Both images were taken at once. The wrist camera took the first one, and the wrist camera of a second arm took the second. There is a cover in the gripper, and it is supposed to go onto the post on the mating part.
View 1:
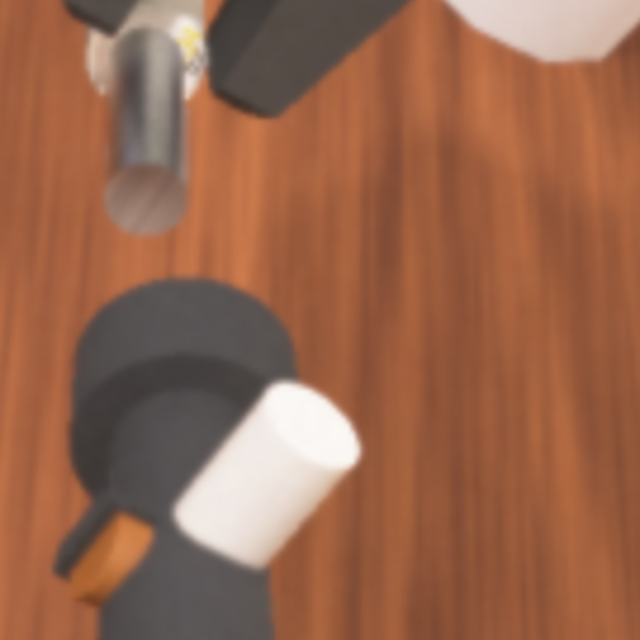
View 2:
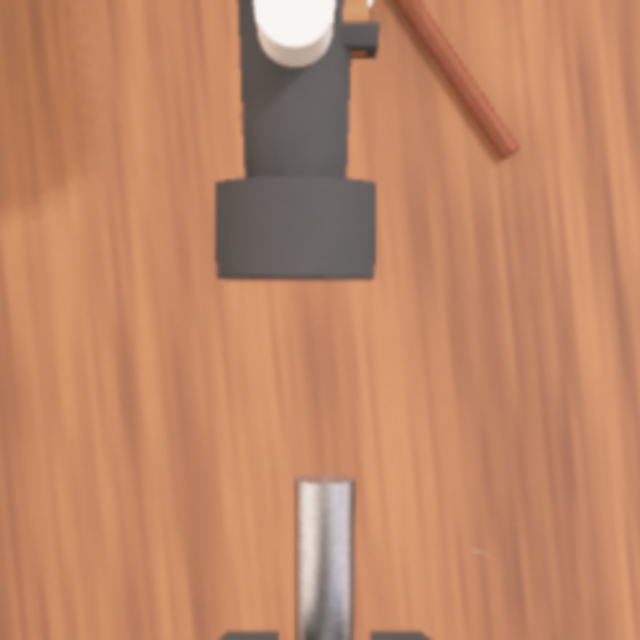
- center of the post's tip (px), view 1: (146, 199)
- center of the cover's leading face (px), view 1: (185, 368)
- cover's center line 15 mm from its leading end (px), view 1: (185, 500)
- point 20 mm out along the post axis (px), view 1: (146, 347)
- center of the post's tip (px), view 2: (324, 479)
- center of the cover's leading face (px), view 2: (295, 279)
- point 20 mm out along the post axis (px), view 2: (325, 288)
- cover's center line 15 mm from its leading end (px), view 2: (295, 124)
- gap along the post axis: 20.9 mm
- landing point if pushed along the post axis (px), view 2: (296, 479)
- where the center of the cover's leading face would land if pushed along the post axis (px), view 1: (182, 213)
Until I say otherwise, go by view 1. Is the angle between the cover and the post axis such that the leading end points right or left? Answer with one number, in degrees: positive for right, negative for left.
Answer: +1
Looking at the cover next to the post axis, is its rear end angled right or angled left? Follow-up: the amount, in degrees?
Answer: 1° left
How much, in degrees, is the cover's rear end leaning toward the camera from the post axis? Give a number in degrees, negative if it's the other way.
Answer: -1
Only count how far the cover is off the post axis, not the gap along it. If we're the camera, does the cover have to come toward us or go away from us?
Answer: toward us
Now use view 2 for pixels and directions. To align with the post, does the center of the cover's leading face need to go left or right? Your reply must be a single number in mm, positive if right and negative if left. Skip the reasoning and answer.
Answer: +3.1
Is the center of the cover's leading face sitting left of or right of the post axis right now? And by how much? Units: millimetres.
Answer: 3.1 mm left
